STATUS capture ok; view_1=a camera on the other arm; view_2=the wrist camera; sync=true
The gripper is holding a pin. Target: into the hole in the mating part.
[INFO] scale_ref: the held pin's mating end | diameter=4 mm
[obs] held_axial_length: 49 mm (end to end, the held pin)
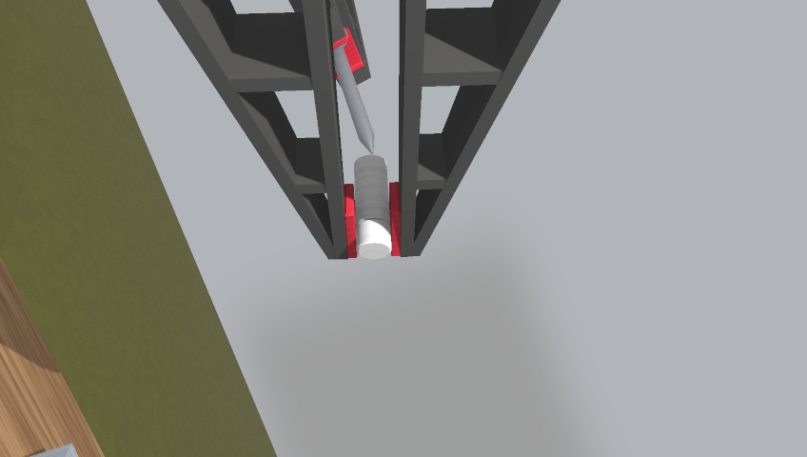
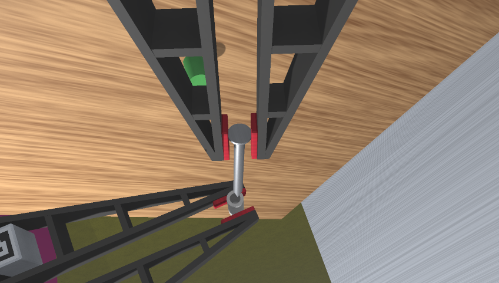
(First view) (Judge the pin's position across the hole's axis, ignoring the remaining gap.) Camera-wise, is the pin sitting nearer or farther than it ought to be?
farther
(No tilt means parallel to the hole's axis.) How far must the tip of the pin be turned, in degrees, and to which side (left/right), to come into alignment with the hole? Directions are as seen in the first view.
12 degrees, left
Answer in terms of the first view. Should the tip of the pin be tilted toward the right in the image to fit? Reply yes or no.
no
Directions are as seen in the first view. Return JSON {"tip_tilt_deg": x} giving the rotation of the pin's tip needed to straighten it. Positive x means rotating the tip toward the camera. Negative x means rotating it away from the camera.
{"tip_tilt_deg": -7}
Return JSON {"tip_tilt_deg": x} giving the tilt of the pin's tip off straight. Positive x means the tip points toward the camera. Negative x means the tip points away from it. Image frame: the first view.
{"tip_tilt_deg": 7}
